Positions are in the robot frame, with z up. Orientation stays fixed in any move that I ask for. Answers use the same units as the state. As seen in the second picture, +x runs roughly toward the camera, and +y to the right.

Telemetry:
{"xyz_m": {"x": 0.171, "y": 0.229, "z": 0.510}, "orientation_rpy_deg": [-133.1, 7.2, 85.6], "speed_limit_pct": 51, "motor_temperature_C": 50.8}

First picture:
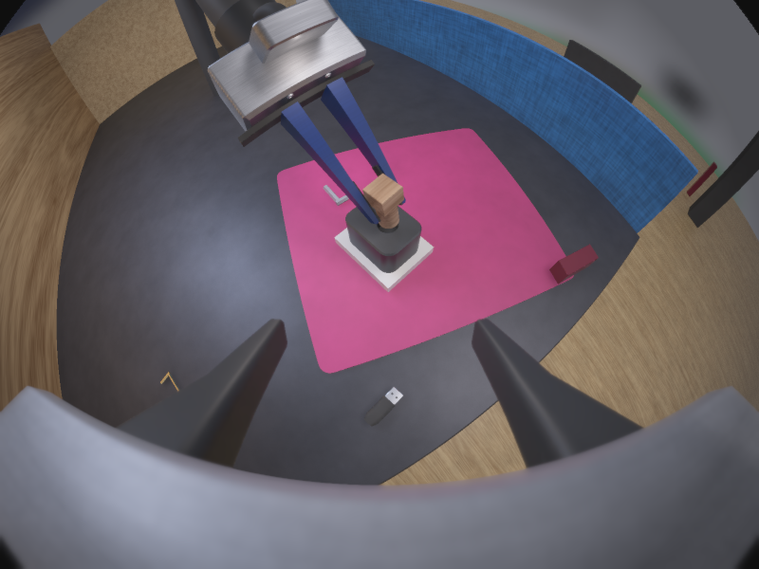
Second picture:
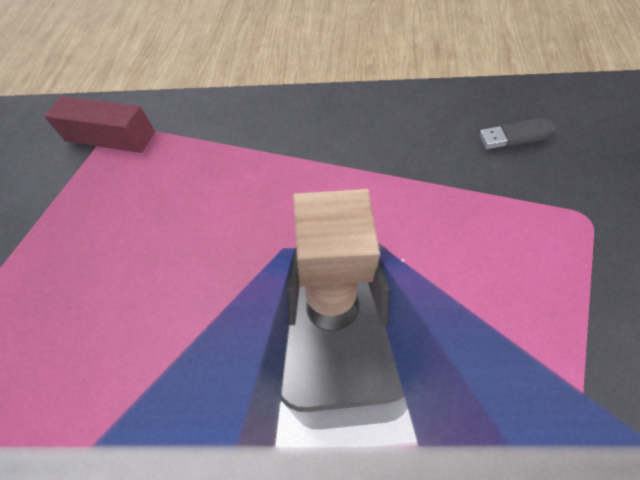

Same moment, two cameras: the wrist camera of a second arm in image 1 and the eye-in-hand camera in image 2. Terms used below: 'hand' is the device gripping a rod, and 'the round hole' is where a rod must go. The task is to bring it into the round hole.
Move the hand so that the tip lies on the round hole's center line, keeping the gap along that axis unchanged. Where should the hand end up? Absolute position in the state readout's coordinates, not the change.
{"x": 0.173, "y": 0.229, "z": 0.510}
